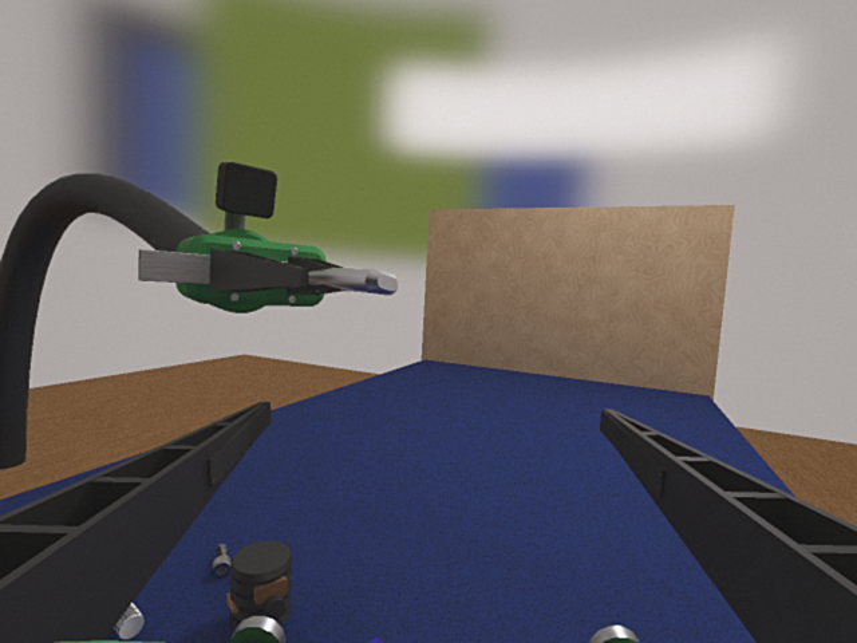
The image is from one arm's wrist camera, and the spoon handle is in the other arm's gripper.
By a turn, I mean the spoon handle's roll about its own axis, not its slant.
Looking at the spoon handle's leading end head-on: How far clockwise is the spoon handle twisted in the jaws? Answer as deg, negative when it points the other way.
11.1
